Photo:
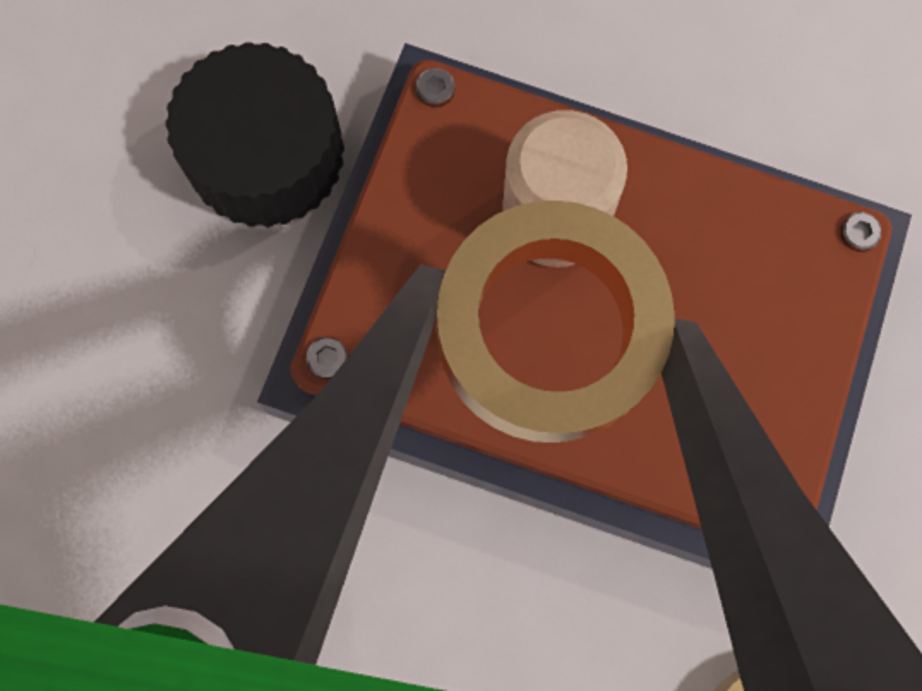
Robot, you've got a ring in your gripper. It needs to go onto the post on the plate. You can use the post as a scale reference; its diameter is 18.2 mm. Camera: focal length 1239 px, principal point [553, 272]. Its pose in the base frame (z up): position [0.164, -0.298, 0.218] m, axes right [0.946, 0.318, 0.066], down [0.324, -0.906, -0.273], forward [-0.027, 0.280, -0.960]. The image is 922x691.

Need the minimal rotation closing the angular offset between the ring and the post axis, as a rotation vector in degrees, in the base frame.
[0, -2, 0]

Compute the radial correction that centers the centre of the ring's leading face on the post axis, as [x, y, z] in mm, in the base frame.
[-5.8, 29.1, 0.0]

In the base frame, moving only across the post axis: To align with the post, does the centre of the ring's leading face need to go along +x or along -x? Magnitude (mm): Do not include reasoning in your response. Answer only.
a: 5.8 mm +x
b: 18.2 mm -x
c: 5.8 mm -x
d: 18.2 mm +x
c

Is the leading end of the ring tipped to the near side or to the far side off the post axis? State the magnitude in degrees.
1° to the far side

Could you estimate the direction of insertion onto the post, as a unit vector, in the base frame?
[0.00, 0.00, -1.00]

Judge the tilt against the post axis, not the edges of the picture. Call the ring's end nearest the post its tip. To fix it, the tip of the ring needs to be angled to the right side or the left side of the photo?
It needs to be angled to the right side.

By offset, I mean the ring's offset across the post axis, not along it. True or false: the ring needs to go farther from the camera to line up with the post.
True

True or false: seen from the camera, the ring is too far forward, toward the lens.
True
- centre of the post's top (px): [567, 161]
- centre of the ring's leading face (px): [549, 330]
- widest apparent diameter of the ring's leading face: 225 px
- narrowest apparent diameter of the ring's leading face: 217 px
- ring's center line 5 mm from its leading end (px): [553, 321]
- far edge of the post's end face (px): [578, 118]
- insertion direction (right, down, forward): [-0.07, 0.27, 0.96]
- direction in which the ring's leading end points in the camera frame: [-0.10, 0.25, 0.96]

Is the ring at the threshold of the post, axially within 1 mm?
no
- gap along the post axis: 15.9 mm
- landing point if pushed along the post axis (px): [542, 355]
